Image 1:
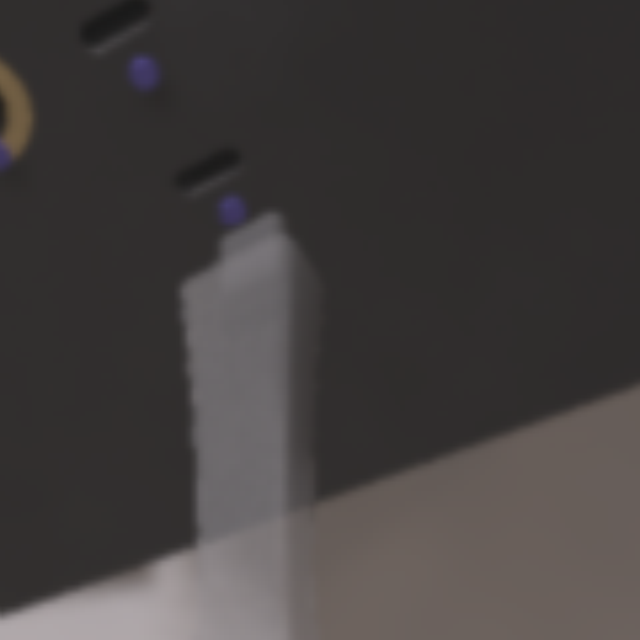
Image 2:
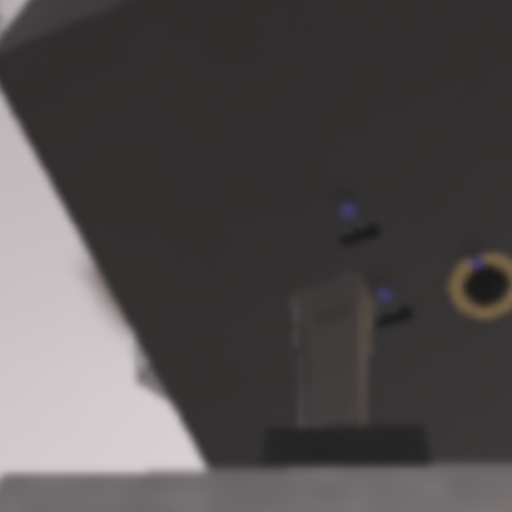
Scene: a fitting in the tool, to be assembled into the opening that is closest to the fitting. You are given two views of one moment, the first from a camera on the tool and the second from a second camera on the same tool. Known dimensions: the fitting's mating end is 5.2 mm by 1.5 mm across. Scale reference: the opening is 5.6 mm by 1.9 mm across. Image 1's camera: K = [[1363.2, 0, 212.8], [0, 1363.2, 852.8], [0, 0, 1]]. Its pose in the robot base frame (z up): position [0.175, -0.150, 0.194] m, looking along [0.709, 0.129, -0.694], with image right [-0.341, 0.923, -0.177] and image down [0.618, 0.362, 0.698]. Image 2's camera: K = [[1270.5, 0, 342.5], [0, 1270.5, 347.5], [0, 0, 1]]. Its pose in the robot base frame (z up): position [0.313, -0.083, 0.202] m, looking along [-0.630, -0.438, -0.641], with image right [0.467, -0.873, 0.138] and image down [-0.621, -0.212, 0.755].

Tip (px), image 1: [252, 232]
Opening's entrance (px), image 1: [208, 172]
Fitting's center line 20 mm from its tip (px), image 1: [254, 433]
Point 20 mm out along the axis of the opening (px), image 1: [207, 359]
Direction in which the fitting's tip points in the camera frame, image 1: [0.01, -0.88, 0.47]
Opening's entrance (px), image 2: [359, 235]
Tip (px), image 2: [332, 278]
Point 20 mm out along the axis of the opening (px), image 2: [362, 307]
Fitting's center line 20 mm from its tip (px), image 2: [333, 362]
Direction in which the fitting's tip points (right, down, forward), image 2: [-0.01, -0.52, 0.85]
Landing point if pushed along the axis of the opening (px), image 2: [332, 246]
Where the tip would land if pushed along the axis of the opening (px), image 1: [251, 147]
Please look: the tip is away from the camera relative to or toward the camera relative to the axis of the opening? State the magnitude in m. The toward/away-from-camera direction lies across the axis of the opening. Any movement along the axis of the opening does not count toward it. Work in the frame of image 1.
Toward, 0.002 m
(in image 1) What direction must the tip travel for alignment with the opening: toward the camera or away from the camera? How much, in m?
Away, 0.002 m
